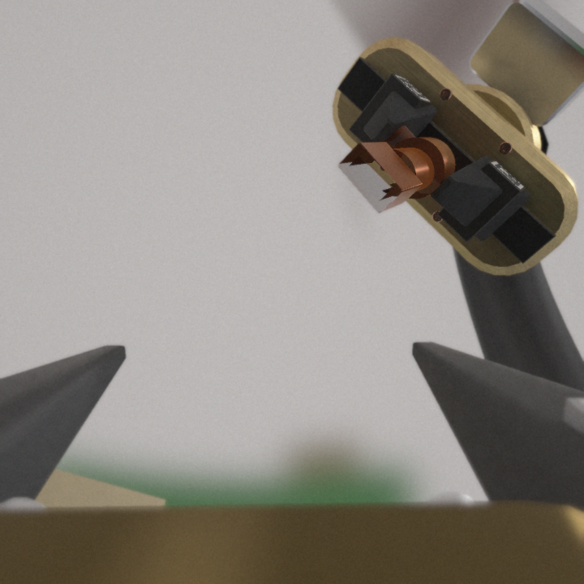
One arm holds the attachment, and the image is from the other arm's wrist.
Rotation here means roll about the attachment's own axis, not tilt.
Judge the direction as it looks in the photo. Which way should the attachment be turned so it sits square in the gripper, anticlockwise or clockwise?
Anticlockwise
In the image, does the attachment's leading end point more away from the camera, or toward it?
Toward
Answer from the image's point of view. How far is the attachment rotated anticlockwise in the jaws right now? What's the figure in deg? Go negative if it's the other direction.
-5
